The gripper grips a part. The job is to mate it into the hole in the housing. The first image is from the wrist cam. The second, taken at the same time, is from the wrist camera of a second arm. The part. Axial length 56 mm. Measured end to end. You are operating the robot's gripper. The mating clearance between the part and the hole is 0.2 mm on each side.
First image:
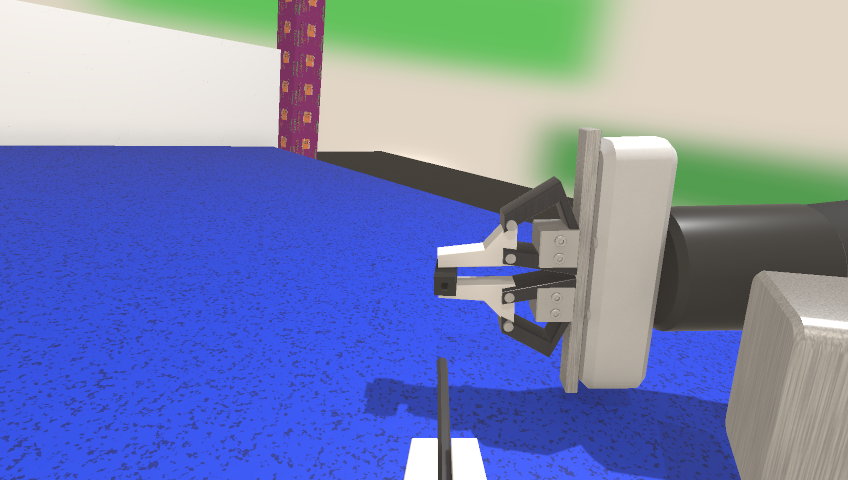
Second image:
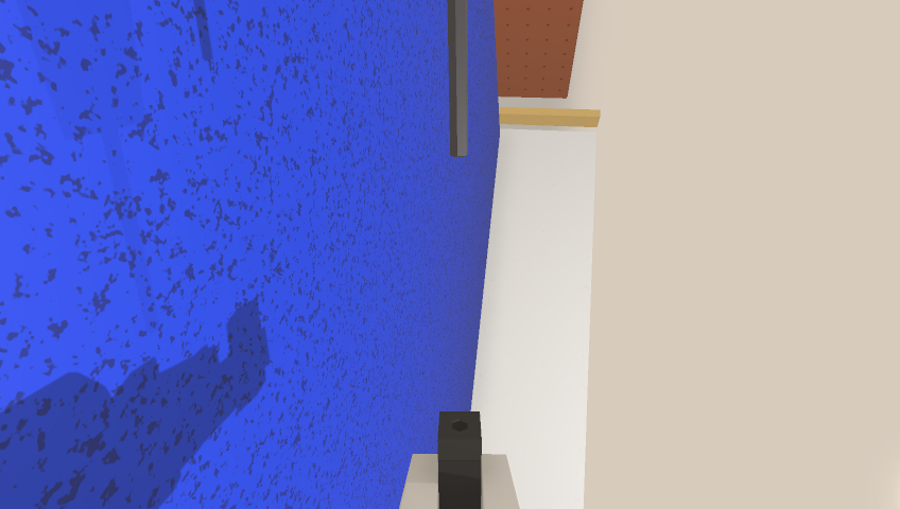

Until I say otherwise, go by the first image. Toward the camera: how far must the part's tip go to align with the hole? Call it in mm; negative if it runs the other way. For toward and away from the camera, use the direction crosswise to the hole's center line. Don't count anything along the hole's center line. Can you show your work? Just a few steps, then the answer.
The first image: tip at [442, 361], hole at [444, 286]
The second image: tip at [459, 155], hole at [459, 424]
Let g be the gap along the axis, d the offset away from the first image's camera, and s the offset to the right in the first image
s ≈ 2.1 mm
In the first image it looks 23.3 mm out along the axis: 0.42 g + 0.91 d - 0.01 s = 23.3
In the second image it looks 43.8 mm out along the axis: 0.81 g + 0.07 d - 0.58 s = 43.8
Solving: g = 55.6 mm, d = 0.0 mm
So: 0.0

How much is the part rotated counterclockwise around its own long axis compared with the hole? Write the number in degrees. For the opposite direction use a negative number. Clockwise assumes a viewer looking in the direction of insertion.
-11

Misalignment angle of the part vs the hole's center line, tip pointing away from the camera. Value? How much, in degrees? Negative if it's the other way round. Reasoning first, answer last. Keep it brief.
Tip at [442, 361]
30 mm back along its center line: [443, 430]
If it were straight, that would be at [435, 429]
The difference has a component of 0.2 px away from the camera
At about 3.19 px/mm, that's 0.2 / 3.19 = 0.1 mm
Its back end leans asin(0.1 / 30) = 0° that way
So: 0

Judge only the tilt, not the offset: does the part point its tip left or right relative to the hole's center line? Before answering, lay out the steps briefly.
Tip at [442, 361]
30 mm back along its center line: [443, 430]
If it were straight, that would be at [435, 429]
The difference has a component of 8.3 px right
At about 3.98 px/mm, that's 8.3 / 3.98 = 2.1 mm
Its back end leans asin(2.1 / 30) = 4° that way, so its tip points left
So: left
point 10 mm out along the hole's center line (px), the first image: [443, 296]
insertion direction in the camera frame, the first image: [0.10, -0.32, 0.94]
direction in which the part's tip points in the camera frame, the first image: [0.03, -0.33, 0.94]
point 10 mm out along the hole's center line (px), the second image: [459, 382]
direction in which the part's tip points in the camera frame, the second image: [0.02, 0.94, 0.35]
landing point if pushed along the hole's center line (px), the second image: [459, 431]
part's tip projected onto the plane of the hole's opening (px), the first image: [449, 286]
